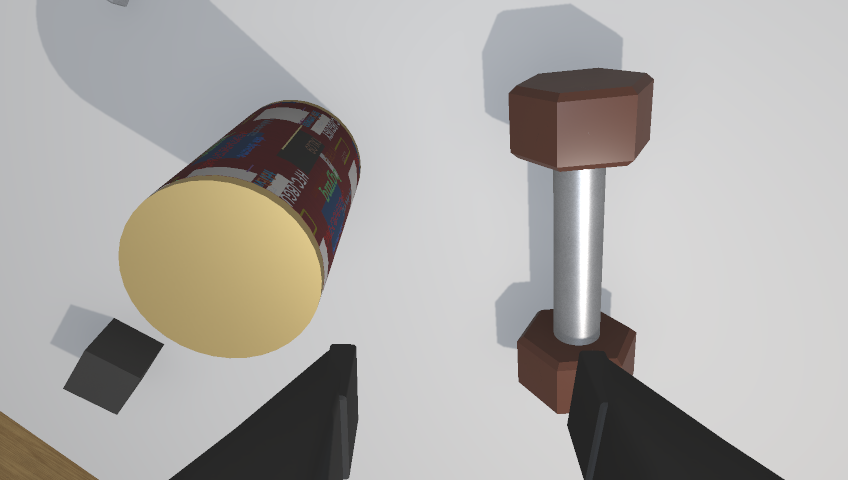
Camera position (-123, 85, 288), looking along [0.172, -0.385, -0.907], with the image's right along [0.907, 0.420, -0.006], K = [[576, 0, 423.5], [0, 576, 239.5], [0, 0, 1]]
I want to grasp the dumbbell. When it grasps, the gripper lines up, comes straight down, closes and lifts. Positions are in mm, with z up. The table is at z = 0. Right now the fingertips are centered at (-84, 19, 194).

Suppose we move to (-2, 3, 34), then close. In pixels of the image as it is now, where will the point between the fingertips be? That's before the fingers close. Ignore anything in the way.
(580, 254)

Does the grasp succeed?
No
